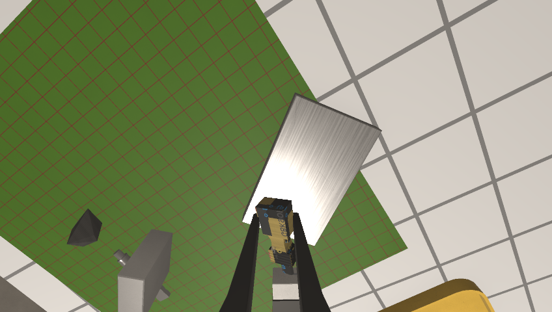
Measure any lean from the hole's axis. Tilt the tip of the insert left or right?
Left
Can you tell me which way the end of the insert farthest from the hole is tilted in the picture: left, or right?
Left
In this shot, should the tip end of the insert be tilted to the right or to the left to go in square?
It should be tilted to the left.
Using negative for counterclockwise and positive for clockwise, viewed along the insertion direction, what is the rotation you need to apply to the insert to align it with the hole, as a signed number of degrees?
-27°
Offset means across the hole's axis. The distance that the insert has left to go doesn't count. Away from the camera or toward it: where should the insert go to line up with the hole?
Away from it
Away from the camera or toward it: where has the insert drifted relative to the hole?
Toward it
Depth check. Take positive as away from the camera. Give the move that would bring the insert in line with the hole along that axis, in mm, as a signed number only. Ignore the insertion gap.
+8.8
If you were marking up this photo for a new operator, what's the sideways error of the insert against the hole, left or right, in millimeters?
Left, 4.2 mm
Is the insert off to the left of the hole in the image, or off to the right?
It's off to the left.
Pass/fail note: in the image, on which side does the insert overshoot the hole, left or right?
Left
